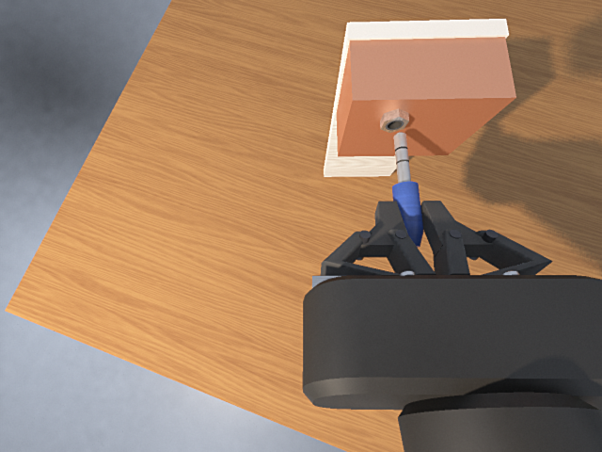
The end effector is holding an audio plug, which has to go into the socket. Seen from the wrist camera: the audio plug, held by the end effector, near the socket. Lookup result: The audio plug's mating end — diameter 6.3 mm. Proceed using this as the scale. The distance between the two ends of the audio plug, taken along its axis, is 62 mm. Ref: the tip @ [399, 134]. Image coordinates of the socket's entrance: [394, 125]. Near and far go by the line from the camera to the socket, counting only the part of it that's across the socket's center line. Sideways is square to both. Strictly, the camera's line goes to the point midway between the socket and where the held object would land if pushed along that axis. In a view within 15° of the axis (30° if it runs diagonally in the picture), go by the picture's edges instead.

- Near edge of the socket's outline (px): [394, 121]
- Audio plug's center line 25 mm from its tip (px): [404, 177]
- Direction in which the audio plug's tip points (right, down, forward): [0.00, -0.97, 0.23]
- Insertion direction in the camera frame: [0.00, -0.98, 0.19]
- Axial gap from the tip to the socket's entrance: 3 mm
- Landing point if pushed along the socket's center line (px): [399, 129]
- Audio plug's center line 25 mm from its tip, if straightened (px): [403, 178]

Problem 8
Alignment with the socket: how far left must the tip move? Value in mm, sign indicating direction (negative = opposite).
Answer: 2

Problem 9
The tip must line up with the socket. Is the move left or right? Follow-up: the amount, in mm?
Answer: 2 mm left

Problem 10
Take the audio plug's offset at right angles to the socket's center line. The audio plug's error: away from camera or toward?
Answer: Away from the camera.

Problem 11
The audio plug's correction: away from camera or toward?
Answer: Toward the camera.

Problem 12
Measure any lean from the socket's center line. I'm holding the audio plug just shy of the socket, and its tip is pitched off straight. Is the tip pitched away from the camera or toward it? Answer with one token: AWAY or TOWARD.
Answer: AWAY

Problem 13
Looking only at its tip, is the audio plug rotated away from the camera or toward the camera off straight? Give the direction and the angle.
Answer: Away from the camera, 2°
